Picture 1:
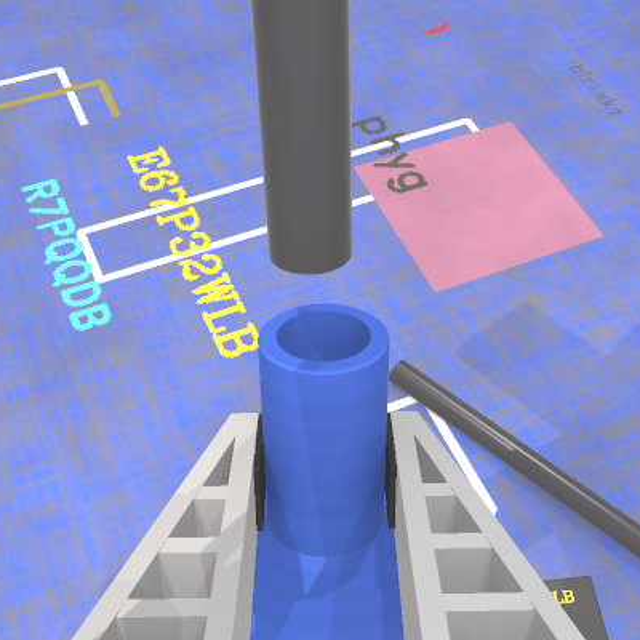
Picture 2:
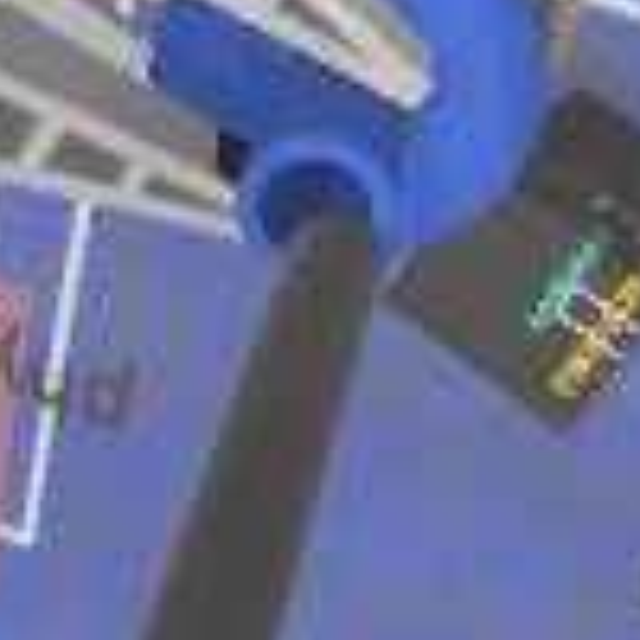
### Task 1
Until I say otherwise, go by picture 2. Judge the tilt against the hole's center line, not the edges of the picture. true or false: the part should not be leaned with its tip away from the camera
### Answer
true
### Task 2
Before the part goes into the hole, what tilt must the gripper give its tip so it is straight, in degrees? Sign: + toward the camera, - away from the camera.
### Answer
+3°
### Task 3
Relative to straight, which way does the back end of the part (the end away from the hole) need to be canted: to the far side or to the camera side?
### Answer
Far side
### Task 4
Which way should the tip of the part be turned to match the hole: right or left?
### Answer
Left
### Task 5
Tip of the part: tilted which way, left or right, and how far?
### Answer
3° to the right
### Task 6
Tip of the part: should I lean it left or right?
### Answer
Left.
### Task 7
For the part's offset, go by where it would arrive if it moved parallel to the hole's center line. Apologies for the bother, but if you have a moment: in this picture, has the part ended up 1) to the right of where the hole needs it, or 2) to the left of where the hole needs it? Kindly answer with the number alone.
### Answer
1
